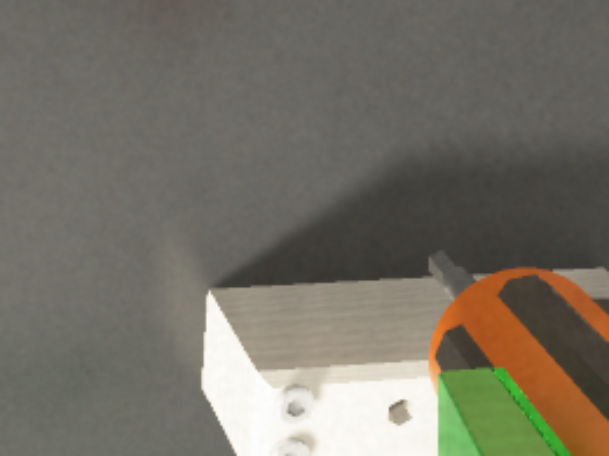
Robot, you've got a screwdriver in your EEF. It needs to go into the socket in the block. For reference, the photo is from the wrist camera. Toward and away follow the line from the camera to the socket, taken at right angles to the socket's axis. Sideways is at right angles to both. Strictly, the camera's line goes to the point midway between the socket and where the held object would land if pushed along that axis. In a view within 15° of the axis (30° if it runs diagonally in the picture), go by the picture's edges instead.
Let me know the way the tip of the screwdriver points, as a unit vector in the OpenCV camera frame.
[-0.06, -0.38, 0.92]
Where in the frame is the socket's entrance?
(401, 412)
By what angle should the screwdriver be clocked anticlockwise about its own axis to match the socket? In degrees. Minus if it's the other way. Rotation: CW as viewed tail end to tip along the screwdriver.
-5
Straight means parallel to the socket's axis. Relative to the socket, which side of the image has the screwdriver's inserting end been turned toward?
Right
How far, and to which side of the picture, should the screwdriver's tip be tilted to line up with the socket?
2° to the left
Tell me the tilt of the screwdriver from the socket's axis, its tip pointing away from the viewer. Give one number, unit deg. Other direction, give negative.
14
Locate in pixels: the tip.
(440, 262)
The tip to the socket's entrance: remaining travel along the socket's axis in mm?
7 mm
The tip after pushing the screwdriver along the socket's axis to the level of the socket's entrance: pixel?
(423, 242)
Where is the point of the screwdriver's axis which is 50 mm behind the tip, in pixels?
(533, 374)
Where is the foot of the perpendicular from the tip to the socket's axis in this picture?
(417, 434)
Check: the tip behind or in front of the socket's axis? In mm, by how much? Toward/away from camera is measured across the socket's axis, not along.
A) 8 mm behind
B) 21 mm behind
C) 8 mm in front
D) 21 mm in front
D
